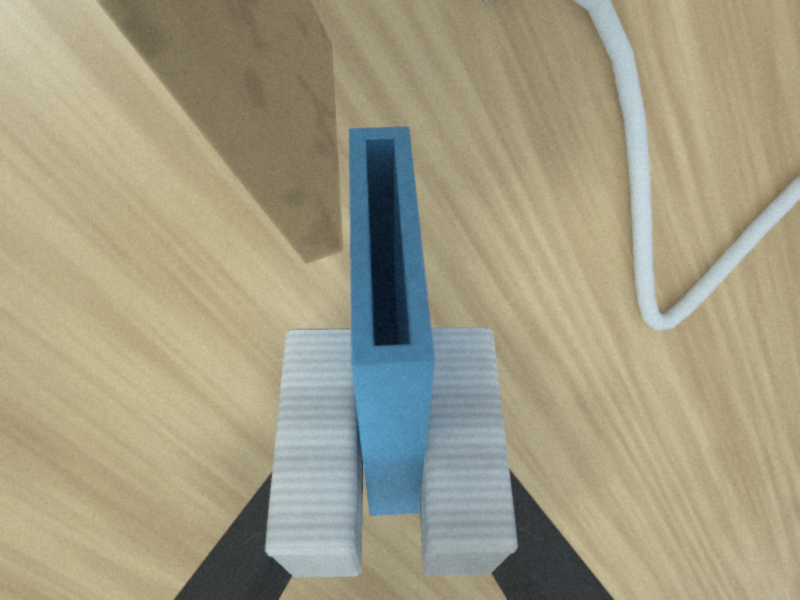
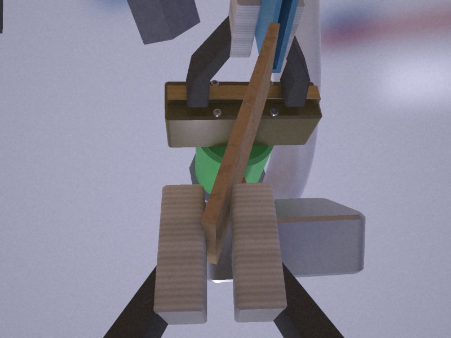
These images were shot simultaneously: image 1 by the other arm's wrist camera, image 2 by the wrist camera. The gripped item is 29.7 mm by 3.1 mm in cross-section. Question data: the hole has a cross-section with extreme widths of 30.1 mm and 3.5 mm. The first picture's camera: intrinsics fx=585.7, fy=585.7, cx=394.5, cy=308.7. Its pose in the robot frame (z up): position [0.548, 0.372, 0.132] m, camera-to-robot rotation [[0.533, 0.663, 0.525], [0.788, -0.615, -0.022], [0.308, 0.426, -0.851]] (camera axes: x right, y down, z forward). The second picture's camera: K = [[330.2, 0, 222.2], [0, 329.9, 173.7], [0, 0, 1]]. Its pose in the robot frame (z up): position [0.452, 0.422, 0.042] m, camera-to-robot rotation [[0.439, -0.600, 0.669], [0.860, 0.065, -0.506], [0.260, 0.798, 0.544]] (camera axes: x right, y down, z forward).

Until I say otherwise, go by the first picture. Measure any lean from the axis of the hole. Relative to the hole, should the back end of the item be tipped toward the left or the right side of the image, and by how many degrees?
Toward the right side, 21 degrees
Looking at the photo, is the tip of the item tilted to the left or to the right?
To the right.
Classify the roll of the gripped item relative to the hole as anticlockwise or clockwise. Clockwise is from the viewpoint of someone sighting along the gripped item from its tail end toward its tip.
Anticlockwise
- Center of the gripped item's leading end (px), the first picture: (322, 137)
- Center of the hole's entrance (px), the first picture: (385, 226)
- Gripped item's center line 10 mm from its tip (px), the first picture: (263, 39)
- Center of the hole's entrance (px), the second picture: (279, 38)
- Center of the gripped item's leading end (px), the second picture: (269, 60)
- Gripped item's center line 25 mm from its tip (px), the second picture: (253, 111)
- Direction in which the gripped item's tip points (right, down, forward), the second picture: [0.28, -0.82, 0.50]
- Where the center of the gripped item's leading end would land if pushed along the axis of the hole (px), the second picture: (264, 38)
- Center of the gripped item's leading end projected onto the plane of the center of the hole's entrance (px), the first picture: (333, 229)
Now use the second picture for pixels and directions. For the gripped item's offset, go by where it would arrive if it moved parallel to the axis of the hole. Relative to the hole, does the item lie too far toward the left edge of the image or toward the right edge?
It lies too far toward the left edge.
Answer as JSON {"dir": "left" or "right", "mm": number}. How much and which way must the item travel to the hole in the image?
{"dir": "right", "mm": 5.2}
